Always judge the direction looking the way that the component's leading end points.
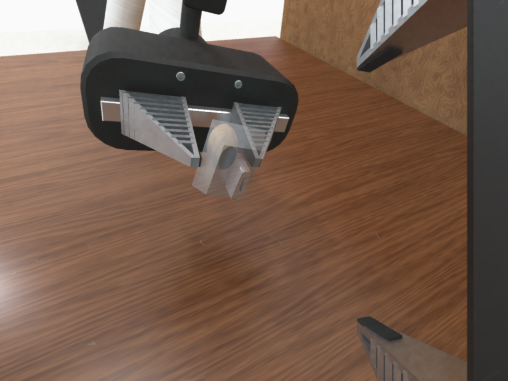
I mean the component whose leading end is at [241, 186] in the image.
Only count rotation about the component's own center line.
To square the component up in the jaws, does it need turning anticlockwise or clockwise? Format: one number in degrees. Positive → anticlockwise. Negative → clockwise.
-8
